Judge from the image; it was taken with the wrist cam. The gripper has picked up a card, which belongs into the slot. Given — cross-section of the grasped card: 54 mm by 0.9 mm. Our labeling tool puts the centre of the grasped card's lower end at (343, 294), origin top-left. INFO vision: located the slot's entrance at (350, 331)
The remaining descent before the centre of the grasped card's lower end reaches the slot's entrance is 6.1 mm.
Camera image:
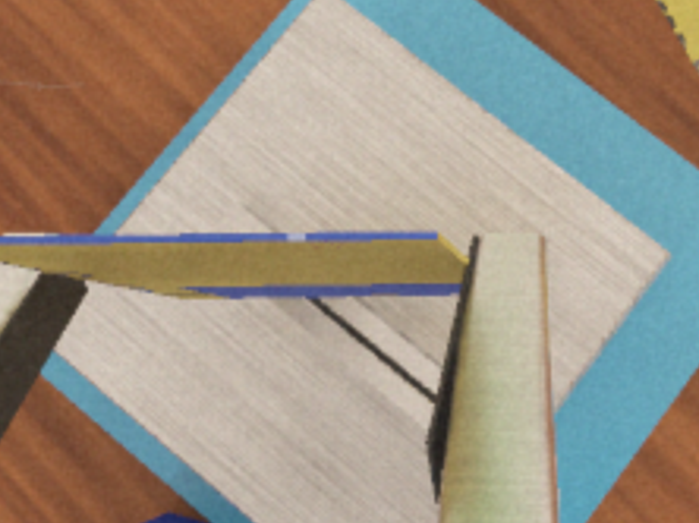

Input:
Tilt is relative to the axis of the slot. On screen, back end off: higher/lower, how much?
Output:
Higher, 4.2°
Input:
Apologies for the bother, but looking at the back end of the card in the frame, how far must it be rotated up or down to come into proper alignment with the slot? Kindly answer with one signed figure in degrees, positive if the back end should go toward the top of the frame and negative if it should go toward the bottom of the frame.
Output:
-4.2°
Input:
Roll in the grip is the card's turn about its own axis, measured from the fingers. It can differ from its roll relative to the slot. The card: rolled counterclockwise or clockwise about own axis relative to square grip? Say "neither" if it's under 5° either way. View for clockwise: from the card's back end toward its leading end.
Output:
neither
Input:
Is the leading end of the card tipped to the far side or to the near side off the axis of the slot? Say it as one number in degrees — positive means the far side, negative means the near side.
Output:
+4.3
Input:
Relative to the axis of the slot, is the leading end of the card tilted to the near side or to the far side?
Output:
far side
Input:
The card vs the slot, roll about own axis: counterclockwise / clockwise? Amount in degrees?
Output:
38.0° counterclockwise
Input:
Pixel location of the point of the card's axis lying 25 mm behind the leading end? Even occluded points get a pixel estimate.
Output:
(310, 283)
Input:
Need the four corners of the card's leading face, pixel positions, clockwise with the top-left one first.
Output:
(191, 293), (493, 289), (493, 294), (190, 299)
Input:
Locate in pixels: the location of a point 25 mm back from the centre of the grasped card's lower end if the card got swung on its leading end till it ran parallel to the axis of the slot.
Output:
(298, 296)
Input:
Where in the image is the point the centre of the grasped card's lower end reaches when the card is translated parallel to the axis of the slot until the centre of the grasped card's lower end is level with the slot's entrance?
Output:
(352, 293)
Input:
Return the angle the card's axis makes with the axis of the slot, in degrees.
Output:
6.0
